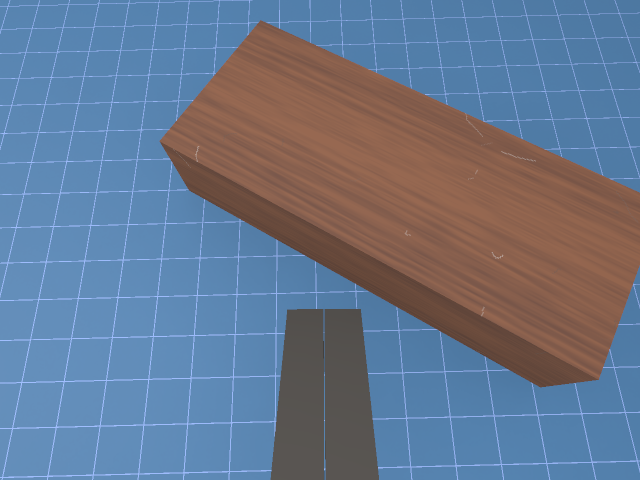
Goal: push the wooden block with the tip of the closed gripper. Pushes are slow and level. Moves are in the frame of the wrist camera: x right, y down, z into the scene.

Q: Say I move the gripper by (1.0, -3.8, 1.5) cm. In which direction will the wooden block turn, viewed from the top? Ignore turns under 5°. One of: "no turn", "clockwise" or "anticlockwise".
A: clockwise

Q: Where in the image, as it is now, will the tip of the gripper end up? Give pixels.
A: (362, 177)

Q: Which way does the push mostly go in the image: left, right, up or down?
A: up

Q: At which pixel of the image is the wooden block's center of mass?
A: (394, 195)

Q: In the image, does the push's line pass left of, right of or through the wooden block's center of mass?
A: Left of it
